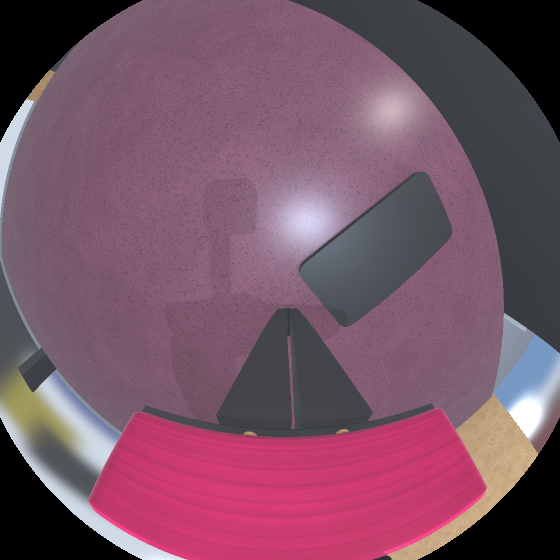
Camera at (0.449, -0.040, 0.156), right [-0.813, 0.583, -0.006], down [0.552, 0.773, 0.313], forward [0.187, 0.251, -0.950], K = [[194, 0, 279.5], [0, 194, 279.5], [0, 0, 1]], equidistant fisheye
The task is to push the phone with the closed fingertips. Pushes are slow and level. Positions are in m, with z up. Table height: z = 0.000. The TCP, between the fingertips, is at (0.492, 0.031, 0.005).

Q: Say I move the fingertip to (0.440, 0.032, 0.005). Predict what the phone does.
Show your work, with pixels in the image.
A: The push goes from (287, 314) to (338, 283).
In the image, it goes mostly right.
The center of mass is at (389, 247).
The push's line passes through the center of mass.
Pushing right, through the center of mass, slides it with almost no turn.
Answer: It slides along with almost no turn.

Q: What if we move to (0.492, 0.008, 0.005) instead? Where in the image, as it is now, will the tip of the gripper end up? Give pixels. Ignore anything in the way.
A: (272, 295)

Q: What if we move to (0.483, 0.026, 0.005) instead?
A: (293, 305)
